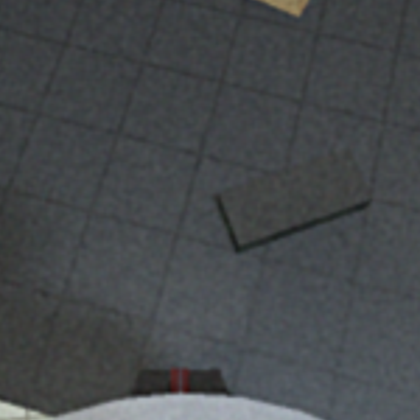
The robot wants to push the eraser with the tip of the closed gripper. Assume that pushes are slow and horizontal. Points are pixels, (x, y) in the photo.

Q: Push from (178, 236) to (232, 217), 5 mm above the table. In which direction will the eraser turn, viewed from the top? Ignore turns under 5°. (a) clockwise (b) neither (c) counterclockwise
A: b
